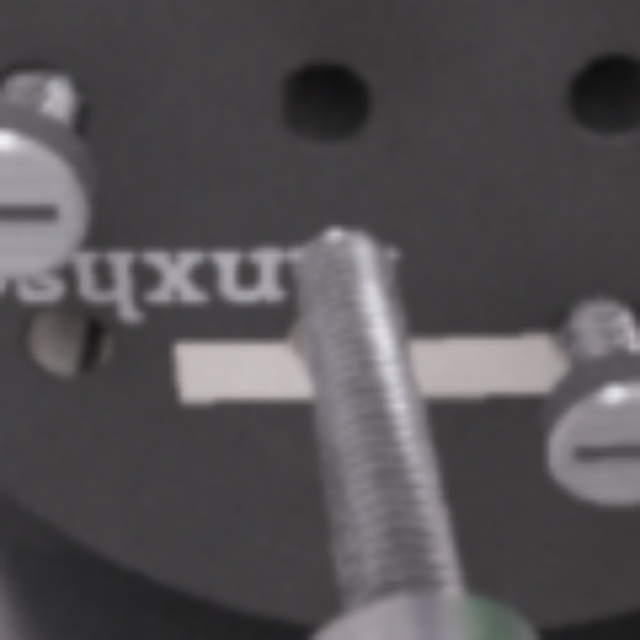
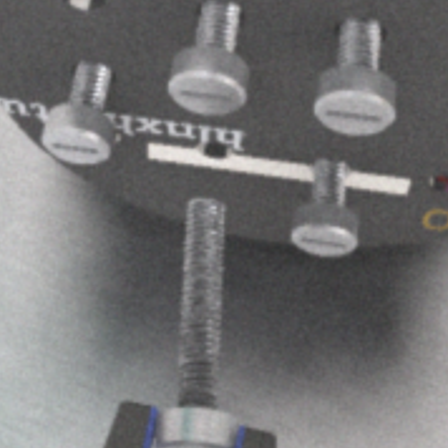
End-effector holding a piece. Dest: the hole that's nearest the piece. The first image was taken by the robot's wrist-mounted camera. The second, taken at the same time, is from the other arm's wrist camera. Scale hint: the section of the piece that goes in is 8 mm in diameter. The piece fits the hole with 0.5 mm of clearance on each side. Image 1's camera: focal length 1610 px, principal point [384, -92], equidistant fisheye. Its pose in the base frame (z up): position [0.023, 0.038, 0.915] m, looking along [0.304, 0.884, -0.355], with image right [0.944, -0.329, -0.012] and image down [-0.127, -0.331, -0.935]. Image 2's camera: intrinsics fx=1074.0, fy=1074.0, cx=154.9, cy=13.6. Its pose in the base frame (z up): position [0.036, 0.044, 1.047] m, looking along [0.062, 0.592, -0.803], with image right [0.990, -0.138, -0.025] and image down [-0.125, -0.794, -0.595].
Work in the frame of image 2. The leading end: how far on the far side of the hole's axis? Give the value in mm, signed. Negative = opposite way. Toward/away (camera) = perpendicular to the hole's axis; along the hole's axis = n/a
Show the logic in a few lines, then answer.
Image 2: leading end at [206, 204], hole at [216, 91]
Image 1: leading end at [343, 266], hole at [325, 106]
Let g be the gap along the axis, d the offset away from image 2's camera, and s the offset to the right in image 2
s ≈ 1.7 mm
In image 2 it looks 23.9 mm out along the axis: 0.85 g + 0.53 d = 23.9
In image 1 it looks 13.1 mm out along the axis: 0.47 g + 0.88 d + 0.02 s = 13.1
Solving: g = 28.3 mm, d = -0.3 mm
Answer: -0.3

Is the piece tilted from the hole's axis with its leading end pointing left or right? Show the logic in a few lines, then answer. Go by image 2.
Leading end at [206, 204]
30 mm back along its center line: [199, 348]
If it were straight, that would be at [183, 343]
The difference has a component of 16.2 px right
At about 5.17 px/mm, that's 16.2 / 5.17 = 3.1 mm
Its back end leans asin(3.1 / 30) = 6° that way, so its leading end points left
Answer: left

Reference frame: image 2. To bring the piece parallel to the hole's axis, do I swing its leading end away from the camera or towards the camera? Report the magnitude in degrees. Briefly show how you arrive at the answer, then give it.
If it were straight, the piece would be seen about 64° from end-on
It's seen about 67° from end-on
Its back end leans 67 - 64 = 3° away from the camera, so its leading end points towards the camera
Answer: away, 3 degrees
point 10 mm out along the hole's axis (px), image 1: [324, 157]
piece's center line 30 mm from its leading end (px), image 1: [390, 527]
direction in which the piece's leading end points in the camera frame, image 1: [-0.13, -0.40, 0.91]
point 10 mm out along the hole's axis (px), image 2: [210, 128]
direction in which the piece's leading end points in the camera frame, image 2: [0.07, -0.83, 0.55]
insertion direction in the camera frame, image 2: [0.17, -0.79, 0.58]
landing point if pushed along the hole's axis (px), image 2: [224, 91]
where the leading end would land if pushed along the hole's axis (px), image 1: [342, 106]

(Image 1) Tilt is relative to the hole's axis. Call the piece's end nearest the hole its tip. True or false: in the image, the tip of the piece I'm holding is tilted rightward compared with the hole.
False

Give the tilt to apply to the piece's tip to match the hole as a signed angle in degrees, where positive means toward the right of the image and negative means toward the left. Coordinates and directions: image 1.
+6°
